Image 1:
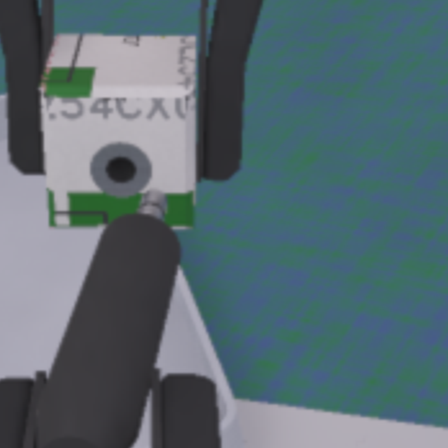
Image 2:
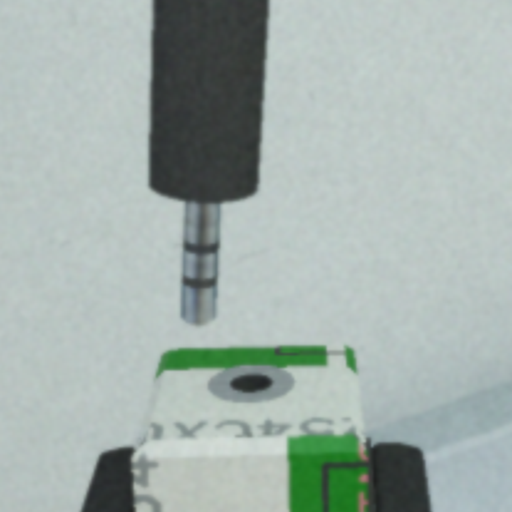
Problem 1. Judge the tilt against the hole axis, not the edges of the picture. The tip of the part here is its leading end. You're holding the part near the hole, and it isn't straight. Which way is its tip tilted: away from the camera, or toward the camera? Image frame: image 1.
away
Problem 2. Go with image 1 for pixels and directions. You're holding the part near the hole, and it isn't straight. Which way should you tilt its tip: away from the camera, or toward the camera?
toward
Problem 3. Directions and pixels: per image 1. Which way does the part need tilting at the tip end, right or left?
Left
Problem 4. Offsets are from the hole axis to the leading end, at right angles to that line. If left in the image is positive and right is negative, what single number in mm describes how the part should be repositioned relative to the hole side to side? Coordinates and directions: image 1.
+5.1 mm
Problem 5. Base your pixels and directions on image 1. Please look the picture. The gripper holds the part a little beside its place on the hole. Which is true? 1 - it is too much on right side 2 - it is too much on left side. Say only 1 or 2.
1
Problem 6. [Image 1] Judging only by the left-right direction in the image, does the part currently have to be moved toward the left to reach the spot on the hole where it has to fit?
Yes
